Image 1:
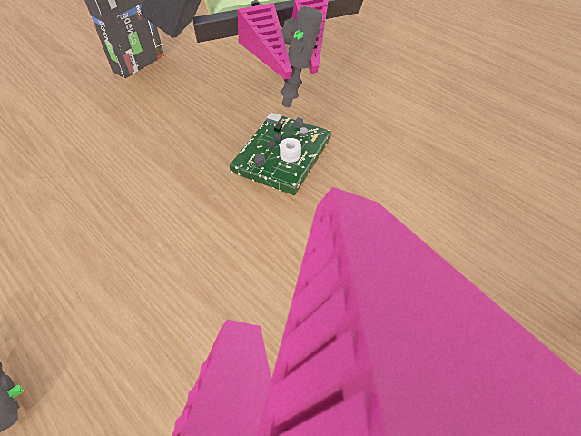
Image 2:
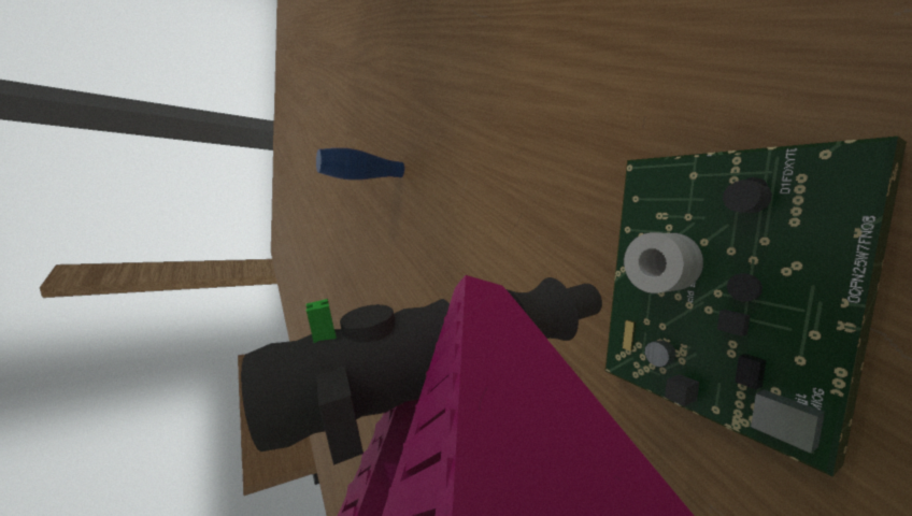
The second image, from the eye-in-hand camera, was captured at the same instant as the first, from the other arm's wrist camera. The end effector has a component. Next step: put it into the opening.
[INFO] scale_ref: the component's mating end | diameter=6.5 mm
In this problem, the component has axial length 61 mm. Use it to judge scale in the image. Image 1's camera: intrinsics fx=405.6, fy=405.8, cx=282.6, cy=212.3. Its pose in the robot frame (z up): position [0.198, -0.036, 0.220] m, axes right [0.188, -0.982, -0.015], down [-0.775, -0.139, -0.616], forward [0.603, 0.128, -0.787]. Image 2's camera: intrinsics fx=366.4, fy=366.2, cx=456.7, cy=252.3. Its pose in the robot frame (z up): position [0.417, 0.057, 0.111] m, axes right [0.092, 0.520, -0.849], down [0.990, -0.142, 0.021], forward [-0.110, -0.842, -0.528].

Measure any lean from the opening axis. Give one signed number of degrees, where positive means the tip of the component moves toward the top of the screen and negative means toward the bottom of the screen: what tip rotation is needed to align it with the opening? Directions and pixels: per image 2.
-9
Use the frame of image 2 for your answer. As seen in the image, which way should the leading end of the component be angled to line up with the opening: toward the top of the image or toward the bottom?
bottom
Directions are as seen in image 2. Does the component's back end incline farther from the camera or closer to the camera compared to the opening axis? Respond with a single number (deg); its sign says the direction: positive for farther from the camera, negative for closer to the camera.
13
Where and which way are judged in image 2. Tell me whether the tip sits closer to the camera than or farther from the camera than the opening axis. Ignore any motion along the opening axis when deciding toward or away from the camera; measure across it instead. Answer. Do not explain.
Closer
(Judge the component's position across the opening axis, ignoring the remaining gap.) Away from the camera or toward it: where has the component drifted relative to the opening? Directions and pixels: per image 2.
Toward it
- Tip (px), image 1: [286, 104]
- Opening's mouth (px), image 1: [290, 145]
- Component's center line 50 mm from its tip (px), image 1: [306, 31]
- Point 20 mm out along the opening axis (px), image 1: [290, 123]
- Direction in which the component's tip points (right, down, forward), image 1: [-0.22, 0.68, 0.70]
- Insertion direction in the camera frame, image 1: [0.02, 0.62, 0.79]
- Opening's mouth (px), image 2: [651, 262]
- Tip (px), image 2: [591, 298]
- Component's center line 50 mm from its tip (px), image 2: [336, 376]
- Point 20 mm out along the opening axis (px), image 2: [601, 266]
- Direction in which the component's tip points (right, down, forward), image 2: [0.92, -0.20, 0.34]
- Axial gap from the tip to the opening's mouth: 29.9 mm
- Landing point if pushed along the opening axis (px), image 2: [670, 287]
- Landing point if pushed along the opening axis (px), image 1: [286, 138]
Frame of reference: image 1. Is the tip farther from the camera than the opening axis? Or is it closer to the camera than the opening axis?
Farther
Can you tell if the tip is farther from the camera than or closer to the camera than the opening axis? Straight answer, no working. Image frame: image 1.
Farther
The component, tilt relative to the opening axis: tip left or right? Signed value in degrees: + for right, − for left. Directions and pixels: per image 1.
-14
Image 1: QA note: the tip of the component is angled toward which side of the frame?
Left
